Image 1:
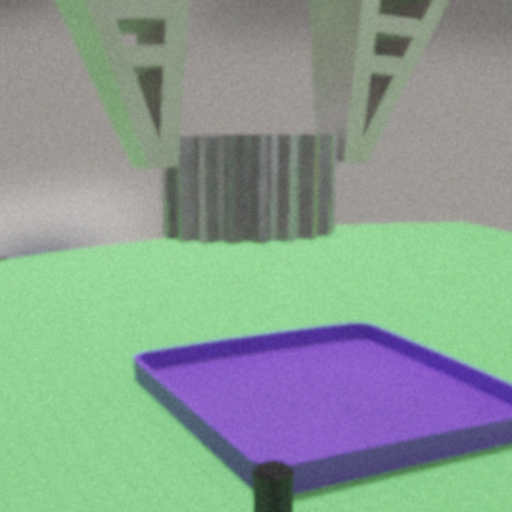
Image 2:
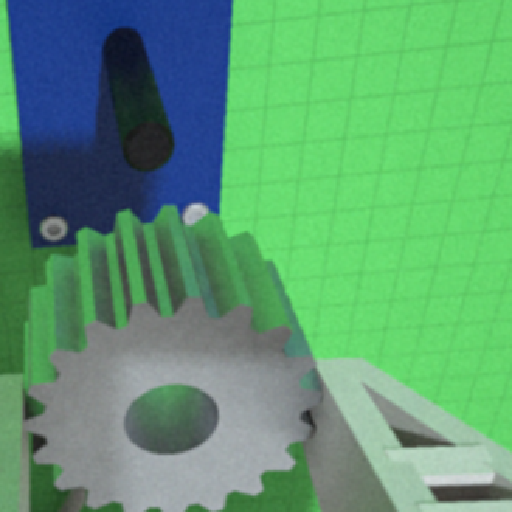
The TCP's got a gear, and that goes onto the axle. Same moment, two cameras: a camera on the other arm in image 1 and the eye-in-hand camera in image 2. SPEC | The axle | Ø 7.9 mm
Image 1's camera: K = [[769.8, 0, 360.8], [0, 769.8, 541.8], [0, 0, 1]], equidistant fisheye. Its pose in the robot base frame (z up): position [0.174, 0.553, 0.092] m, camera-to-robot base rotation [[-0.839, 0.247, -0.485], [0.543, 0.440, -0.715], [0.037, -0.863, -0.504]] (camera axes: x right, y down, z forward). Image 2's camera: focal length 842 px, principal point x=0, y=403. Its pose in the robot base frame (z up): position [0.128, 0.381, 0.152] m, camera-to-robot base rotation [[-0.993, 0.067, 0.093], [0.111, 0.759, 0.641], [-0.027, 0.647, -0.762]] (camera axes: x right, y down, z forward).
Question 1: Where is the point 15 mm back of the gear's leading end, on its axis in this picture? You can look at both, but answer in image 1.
x=249, y=143
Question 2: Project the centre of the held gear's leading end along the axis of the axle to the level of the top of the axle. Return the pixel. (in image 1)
x=252, y=472
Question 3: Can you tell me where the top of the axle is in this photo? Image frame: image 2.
x=149, y=149
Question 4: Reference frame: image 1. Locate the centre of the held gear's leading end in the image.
x=248, y=232
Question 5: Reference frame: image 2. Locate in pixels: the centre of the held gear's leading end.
x=152, y=321
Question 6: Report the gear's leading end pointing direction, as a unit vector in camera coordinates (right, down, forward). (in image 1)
[-0.04, 0.86, 0.50]
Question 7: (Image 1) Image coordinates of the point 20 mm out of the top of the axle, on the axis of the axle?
x=271, y=364
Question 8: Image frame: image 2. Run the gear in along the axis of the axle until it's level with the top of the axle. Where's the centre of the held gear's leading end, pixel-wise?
x=119, y=153
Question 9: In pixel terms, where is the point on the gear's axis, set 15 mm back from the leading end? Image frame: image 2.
x=169, y=410
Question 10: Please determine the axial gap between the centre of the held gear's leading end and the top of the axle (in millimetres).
44.0 mm
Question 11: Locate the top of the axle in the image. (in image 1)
x=272, y=467
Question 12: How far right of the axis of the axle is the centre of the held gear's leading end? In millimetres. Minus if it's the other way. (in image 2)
-4.3
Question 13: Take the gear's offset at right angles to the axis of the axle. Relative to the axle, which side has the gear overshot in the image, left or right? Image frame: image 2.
Left
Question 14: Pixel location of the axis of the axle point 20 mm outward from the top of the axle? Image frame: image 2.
x=165, y=213
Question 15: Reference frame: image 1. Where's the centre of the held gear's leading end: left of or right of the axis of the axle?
left
